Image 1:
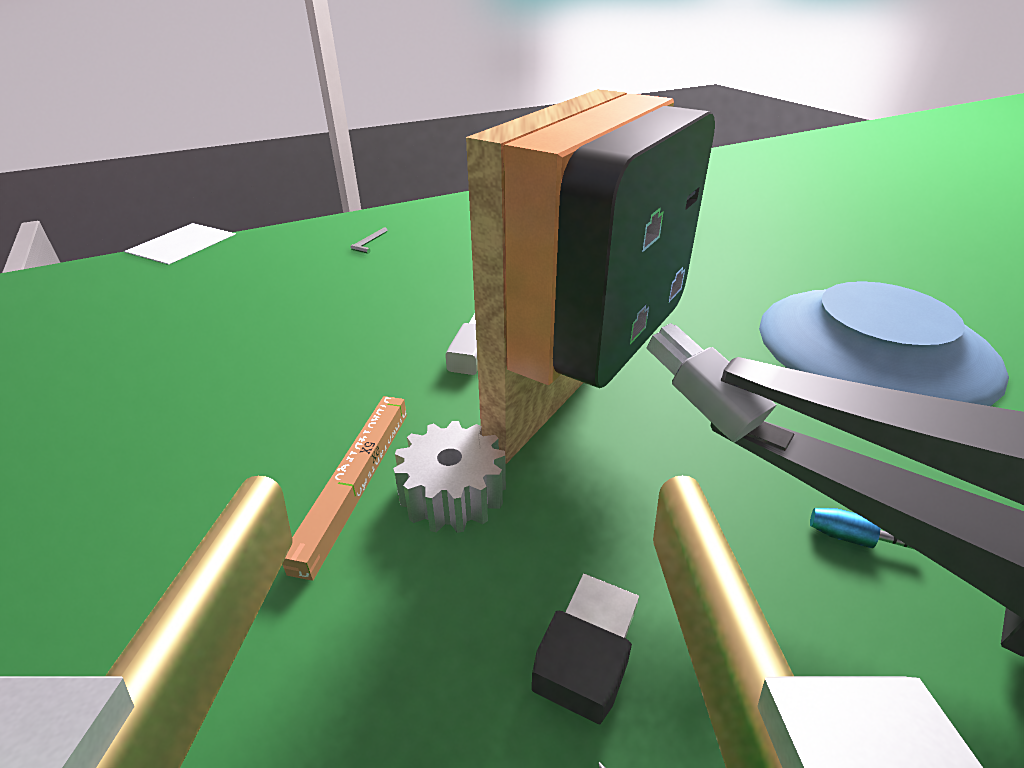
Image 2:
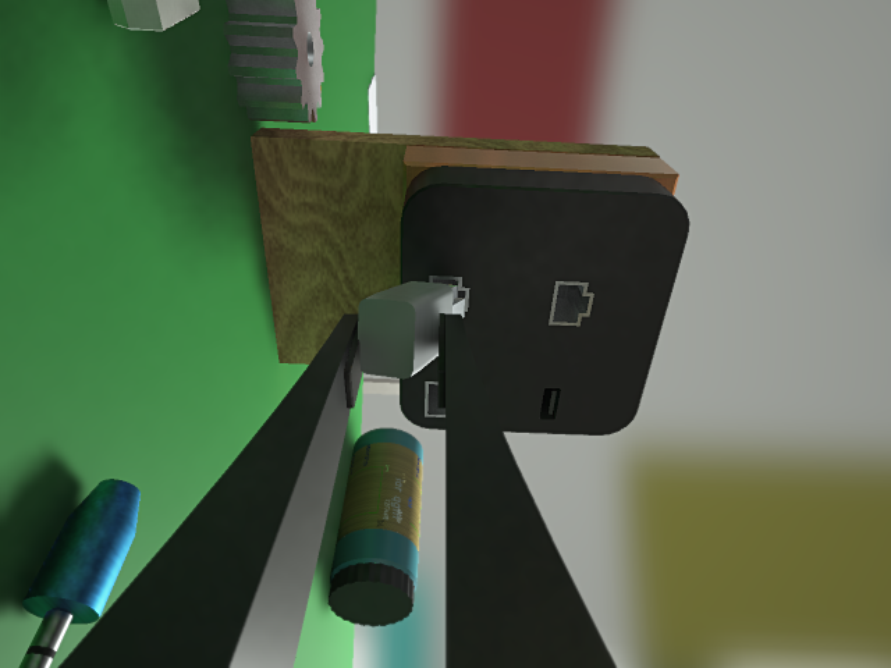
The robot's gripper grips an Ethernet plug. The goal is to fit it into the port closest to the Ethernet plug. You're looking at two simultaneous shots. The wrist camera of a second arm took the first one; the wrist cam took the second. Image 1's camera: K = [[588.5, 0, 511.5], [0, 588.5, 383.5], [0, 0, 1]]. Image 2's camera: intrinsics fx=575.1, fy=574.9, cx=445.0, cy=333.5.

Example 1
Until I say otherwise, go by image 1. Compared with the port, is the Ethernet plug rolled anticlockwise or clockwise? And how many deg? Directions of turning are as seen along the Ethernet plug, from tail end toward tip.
3 deg anticlockwise

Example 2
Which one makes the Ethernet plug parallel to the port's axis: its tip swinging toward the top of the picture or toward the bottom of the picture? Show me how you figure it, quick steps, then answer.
Tip at (660, 336)
30 mm back along its center line: (724, 395)
If it were straight, that would be at (747, 362)
The difference has a component of 37.5 px toward the bottom of the picture
At about 3.08 px/mm, that's 37.5 / 3.08 = 12.2 mm
Its tail end leans asin(12.2 / 30) = 24° that way, so its tip points toward the top of the picture
Answer: Down

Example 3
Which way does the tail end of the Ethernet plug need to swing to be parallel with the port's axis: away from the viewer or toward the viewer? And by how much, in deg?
7 deg away

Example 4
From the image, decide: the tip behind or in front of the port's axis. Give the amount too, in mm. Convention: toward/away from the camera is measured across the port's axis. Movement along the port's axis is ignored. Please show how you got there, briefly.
Image 1: tip at (660, 336), port at (639, 325)
Image 2: tip at (444, 305), port at (444, 298)
Let g be the gap along the axis, d the offset away from image 1's camera, and s the offset downward in image 1
s ≈ 1.5 mm
In image 1 it looks 8.0 mm out along the axis: 0.96 g + 0.29 d = 8.0
In image 2 it looks 1.9 mm out along the axis: 0.47 g + 0.73 d - 0.5 s = 1.9
Solving: g = 9.0 mm, d = -2.2 mm
Answer: 2.2 mm in front

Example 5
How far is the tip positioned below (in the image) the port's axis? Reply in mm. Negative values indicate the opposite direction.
+1.5

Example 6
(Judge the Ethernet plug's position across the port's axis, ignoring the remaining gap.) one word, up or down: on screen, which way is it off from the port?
down
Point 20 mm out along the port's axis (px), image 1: (693, 341)
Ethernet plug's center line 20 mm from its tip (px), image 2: (421, 318)
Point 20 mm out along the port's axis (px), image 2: (444, 335)
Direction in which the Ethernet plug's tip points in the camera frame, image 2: [0.27, -0.20, 0.94]
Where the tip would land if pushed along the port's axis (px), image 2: (444, 290)
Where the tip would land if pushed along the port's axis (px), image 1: (636, 328)
